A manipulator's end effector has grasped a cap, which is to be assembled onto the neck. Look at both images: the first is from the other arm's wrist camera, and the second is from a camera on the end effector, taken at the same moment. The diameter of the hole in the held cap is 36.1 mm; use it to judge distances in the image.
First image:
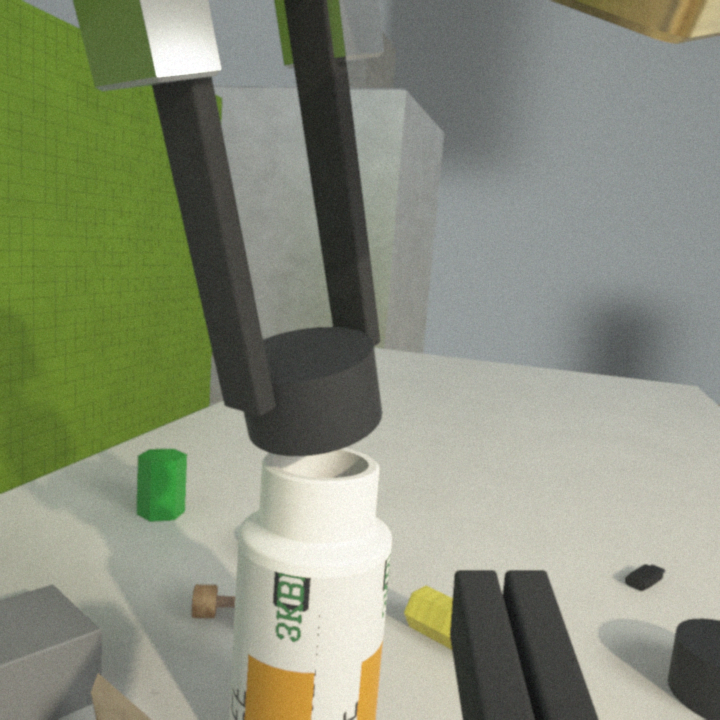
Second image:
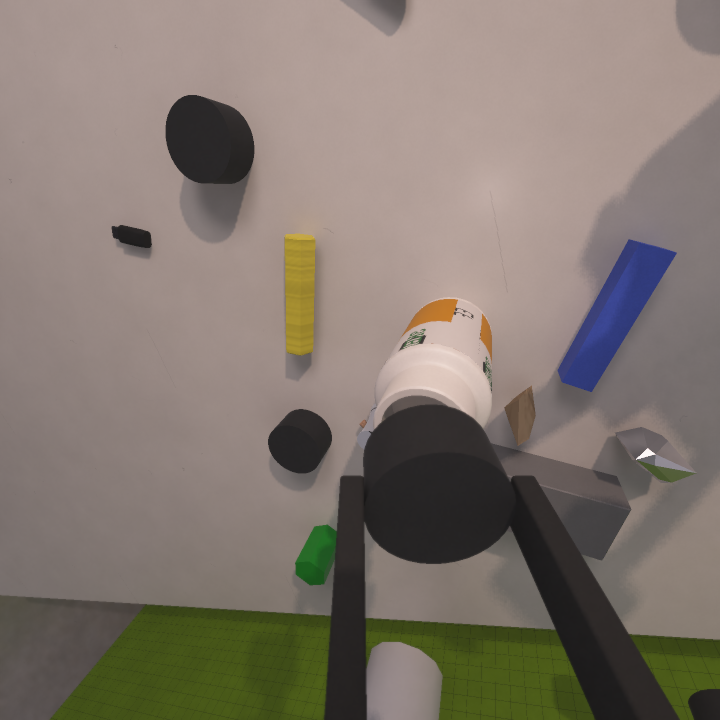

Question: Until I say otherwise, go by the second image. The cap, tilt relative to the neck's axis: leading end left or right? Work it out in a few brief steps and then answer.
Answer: Leading end at (426, 457)
20 mm back along its center line: (437, 506)
If it were straight, that would be at (414, 503)
The difference has a component of 23.3 px right
At about 3.84 px/mm, that's 23.3 / 3.84 = 6.1 mm
Its back end leans asin(6.1 / 20) = 18° that way, so its leading end points left
Answer: left
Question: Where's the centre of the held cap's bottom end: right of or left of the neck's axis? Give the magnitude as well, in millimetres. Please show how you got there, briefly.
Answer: Leading end at (426, 457), neck at (421, 432)
Gap along the axis ≈ 13.1 mm
Pushed straight on, it lands at (431, 434)
Its miss has a component of 10.9 px right
Scale that way ≈ 2.94 px/mm
Offset = 10.9 / 2.94 = 3.7 mm
Answer: 3.7 mm right
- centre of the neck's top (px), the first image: (321, 461)
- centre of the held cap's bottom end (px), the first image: (315, 421)
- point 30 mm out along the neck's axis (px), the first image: (328, 364)
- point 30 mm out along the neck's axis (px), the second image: (403, 491)
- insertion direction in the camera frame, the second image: [0.30, -0.39, 0.87]
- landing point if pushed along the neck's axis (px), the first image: (312, 463)
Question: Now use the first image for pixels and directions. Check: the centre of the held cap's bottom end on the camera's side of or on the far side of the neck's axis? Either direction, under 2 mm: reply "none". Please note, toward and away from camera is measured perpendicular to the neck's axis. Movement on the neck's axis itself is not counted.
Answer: camera's side
